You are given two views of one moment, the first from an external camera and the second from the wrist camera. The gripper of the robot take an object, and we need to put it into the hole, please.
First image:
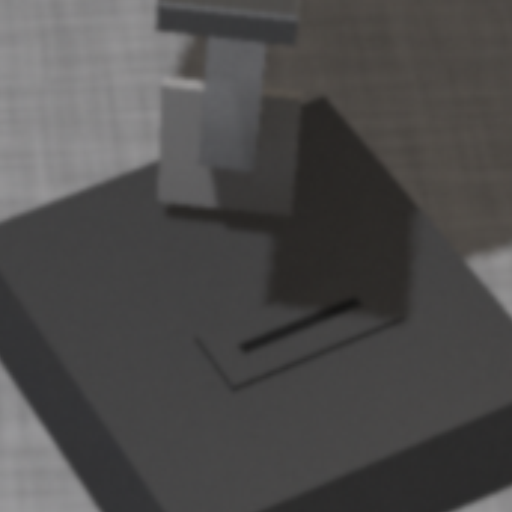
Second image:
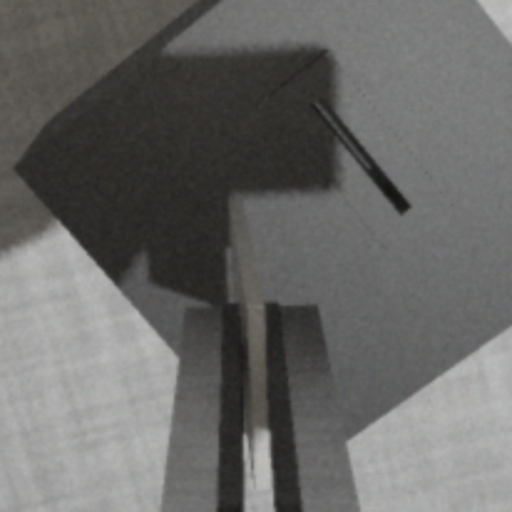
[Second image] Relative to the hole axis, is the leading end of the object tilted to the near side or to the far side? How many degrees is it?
Near side, 1°

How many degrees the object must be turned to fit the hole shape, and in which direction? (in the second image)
36° counterclockwise

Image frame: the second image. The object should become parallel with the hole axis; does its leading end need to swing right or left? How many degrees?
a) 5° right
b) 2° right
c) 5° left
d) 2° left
b

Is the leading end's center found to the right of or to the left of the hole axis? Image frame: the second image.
Left

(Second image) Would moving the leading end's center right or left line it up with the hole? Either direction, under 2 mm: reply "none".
Right

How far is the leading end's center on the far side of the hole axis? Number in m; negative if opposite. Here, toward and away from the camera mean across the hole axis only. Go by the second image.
0.0100

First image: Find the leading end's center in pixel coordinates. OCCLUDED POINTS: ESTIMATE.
[224, 204]

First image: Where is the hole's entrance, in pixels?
[300, 324]

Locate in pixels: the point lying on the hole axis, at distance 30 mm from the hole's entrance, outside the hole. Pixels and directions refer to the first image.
[312, 212]

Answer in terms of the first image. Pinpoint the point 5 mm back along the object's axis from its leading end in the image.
[225, 187]

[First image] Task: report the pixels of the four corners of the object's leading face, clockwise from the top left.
[159, 193], [292, 207], [291, 216], [157, 202]

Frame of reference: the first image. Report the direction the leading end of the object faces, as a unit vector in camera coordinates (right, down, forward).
[0.07, 0.68, 0.73]

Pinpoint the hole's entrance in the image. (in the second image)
[361, 156]

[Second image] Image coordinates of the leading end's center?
[238, 267]

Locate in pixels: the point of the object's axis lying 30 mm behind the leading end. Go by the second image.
[257, 389]

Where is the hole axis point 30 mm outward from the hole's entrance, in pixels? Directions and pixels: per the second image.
[411, 238]

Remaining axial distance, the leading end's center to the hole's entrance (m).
0.0056 m

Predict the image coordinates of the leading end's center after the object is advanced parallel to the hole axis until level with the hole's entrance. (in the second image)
[236, 251]

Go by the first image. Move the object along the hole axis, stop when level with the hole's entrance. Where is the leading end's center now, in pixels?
[223, 225]

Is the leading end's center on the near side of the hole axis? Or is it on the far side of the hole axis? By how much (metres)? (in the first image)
Far side, 0.0217 m

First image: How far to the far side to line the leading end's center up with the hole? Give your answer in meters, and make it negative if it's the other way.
-0.0217
